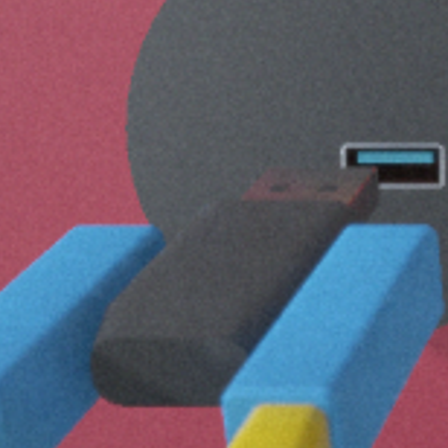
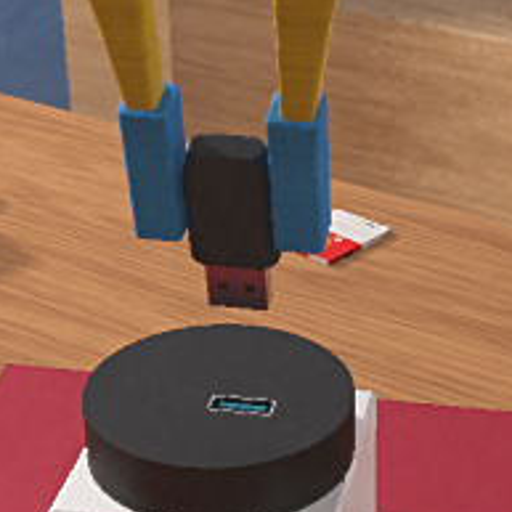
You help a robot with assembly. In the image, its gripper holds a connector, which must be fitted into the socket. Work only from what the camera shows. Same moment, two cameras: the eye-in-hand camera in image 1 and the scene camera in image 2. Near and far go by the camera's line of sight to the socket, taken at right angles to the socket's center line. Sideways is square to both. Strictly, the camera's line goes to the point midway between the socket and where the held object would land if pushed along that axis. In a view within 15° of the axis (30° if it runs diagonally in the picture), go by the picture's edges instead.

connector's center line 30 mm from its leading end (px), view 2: (229, 178)
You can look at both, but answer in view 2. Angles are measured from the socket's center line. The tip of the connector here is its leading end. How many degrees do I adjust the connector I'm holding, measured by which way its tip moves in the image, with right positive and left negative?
-2°
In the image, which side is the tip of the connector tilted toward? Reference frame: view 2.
Right
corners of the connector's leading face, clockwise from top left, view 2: (213, 291), (273, 296), (268, 312), (208, 306)
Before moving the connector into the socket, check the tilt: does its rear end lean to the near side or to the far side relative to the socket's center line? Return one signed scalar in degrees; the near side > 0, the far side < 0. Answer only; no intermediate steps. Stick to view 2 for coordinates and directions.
+13
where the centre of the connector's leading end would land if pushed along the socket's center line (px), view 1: (392, 148)
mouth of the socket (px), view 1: (392, 166)
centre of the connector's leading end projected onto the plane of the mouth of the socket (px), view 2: (244, 399)
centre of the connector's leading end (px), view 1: (325, 184)
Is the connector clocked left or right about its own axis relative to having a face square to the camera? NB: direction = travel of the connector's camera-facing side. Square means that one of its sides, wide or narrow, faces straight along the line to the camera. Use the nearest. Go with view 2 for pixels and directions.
left
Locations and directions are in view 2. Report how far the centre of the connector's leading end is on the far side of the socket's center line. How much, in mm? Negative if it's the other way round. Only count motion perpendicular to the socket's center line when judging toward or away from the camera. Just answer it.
+2.1
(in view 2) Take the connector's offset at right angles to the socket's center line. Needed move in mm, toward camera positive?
2.1 mm
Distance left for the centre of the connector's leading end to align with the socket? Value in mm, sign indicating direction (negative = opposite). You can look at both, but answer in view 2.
+0.5
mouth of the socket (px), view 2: (241, 405)
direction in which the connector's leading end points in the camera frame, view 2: [0.07, 0.73, 0.68]
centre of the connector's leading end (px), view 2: (240, 301)
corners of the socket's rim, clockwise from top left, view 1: (344, 146), (441, 147), (441, 185), (344, 184)
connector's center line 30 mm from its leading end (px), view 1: (207, 327)
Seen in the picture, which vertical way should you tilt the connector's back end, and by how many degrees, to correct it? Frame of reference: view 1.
Up, 12°
